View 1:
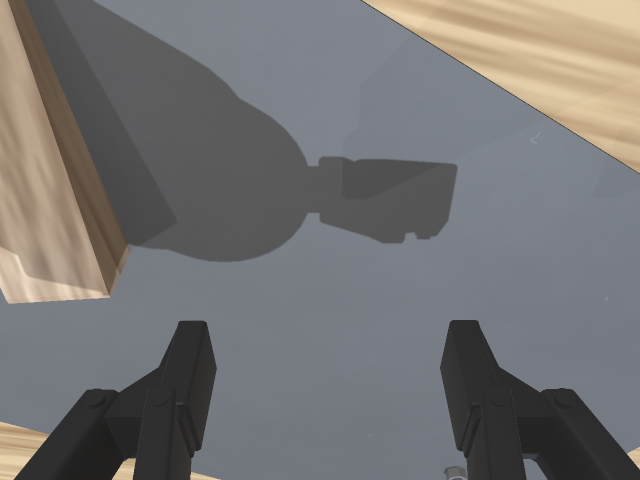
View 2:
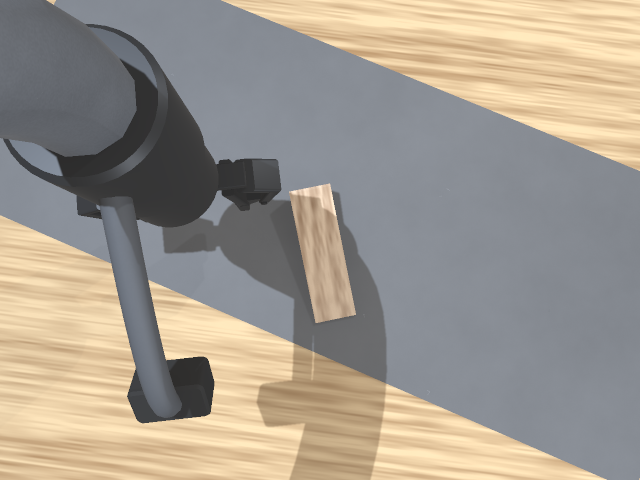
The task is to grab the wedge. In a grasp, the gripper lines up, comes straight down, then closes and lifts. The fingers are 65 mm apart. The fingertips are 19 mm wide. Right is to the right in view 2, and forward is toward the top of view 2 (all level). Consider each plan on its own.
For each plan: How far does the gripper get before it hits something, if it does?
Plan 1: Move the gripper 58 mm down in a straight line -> About 49 mm
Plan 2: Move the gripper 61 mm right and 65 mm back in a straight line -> All the way
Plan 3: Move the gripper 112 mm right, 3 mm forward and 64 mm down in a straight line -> About 51 mm
